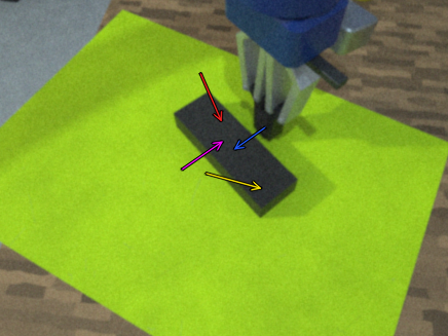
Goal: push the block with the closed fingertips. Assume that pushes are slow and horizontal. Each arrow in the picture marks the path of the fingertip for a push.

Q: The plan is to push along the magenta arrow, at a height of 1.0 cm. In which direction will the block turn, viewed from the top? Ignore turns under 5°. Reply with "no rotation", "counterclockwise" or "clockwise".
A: clockwise
